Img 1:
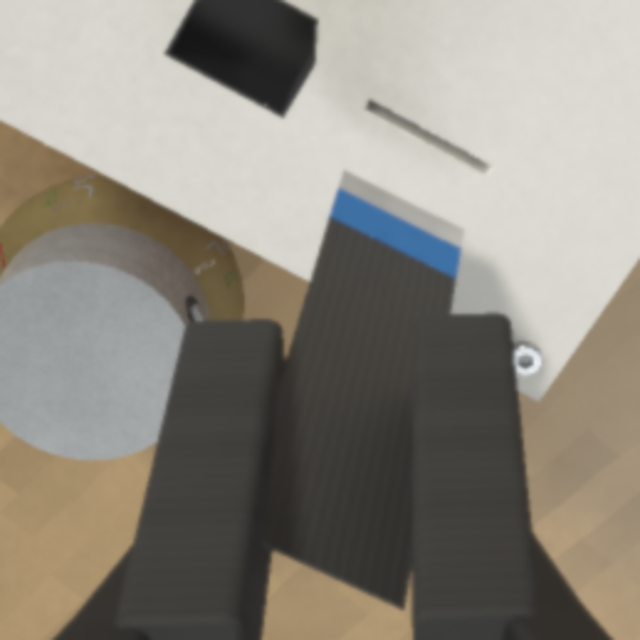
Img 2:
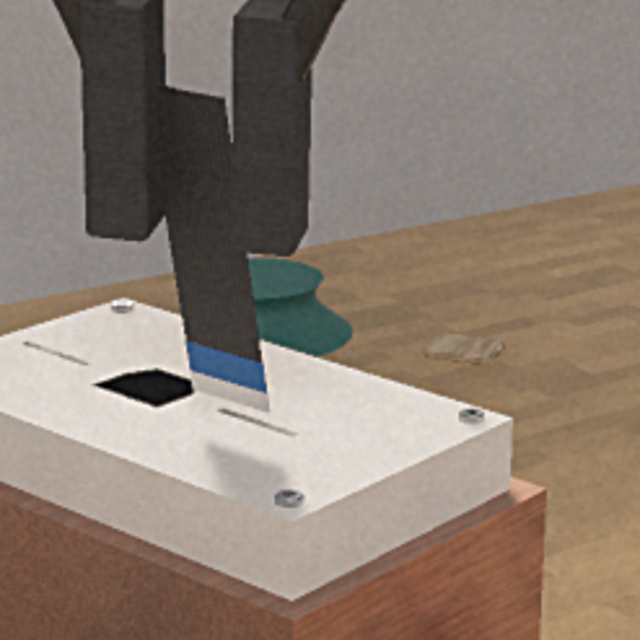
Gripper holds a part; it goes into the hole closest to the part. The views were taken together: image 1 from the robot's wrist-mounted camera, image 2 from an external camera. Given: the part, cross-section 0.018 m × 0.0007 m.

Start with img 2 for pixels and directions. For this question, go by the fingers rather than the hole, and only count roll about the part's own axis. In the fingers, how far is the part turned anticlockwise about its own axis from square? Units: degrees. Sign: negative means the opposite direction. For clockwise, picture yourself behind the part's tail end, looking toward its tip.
-28

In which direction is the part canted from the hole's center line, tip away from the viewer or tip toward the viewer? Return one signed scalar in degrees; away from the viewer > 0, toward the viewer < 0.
7

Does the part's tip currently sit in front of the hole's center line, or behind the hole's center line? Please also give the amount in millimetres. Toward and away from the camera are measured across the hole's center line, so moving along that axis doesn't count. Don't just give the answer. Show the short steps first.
Img 2: tip at x=231, y=400, hole at x=256, y=422
Img 1: tip at x=403, y=201, hole at x=428, y=138
Let g be the gap along the axis, d the offset away from img 2's camera, and s the offset to the right in img 2
s ≈ -4.5 mm
In img 2 it looks 3.9 mm out along the axis: 0.93 g + 0.37 d = 3.9
In img 1 it looks 8.5 mm out along the axis: 0.43 g - 0.85 d - 0.3 s = 8.5
Solving: g = 6.3 mm, d = -5.2 mm
Answer: in front, 5.2 mm

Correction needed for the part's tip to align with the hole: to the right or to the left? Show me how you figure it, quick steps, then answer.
Tip at x=231, y=400, hole at x=256, y=422
Gap along the axis ≈ 6.3 mm
Pushed straight in, it lands at x=232, y=433
Its miss has a component of 25.1 px to the left
Scale that way ≈ 5.53 px/mm
Offset = 25.1 / 5.53 = 4.5 mm
Answer: right
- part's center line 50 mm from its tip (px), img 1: x=336, y=499
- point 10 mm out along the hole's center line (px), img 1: x=425, y=172
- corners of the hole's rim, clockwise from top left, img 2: x=216, y=410, x=222, y=408, x=297, y=433, x=292, y=436
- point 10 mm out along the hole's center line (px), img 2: x=256, y=370
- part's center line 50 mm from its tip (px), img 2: x=190, y=138
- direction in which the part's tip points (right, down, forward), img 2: [0.08, 0.87, 0.49]
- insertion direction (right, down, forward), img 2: [-0.02, 0.93, 0.37]
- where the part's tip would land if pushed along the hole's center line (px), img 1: x=405, y=179
